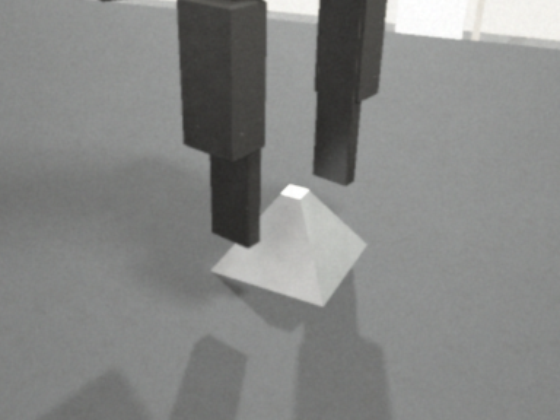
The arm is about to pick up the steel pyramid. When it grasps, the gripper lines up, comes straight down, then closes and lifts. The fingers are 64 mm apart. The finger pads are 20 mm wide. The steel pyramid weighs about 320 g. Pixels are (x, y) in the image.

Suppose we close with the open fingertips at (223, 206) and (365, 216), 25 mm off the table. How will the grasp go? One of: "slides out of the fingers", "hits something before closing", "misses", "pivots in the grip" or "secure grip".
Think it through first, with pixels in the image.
Way in: clear.
The fingers overlap it by 10 mm from their tips.
They meet a corner or a slope.
That's too steep for friction to hold.
Answer: slides out of the fingers
